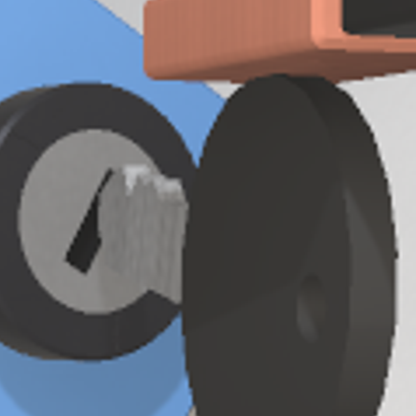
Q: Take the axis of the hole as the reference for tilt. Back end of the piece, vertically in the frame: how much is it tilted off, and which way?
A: 9°, down

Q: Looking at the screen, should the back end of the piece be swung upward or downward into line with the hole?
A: upward

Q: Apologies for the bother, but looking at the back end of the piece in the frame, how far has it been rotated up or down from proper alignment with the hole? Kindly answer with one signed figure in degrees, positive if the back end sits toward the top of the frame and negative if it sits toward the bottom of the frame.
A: -9°

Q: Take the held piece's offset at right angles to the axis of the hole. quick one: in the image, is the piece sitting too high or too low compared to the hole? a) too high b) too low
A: a

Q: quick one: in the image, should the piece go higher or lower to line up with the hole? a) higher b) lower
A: b

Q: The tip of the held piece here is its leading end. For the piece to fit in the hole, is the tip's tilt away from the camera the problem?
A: Yes

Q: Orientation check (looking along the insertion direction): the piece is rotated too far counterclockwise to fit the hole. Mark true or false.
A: True

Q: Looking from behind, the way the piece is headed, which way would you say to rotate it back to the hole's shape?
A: Clockwise.

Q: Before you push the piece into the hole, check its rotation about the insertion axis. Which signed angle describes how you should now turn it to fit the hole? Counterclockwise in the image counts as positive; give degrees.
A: -30°
